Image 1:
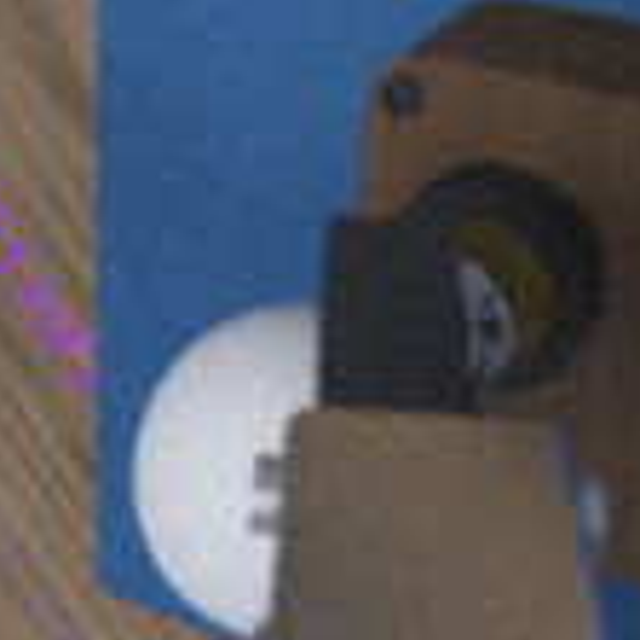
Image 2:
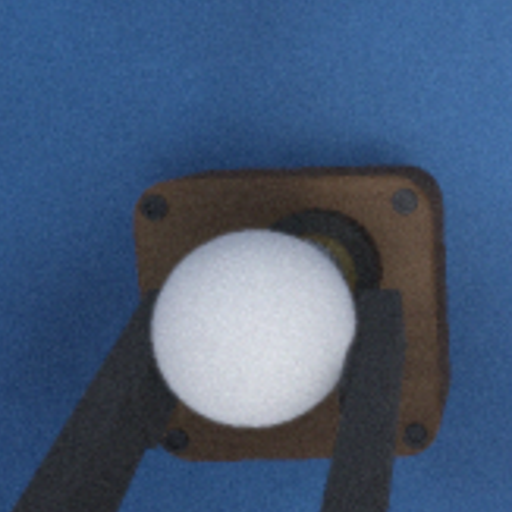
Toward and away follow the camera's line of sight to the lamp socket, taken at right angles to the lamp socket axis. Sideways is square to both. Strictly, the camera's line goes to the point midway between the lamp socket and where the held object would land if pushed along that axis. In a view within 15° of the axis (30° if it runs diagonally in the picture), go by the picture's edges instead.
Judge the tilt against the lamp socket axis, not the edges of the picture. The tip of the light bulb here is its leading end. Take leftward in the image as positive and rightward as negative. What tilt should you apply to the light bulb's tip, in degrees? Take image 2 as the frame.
-2°
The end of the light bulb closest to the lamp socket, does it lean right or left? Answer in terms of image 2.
It leans left.
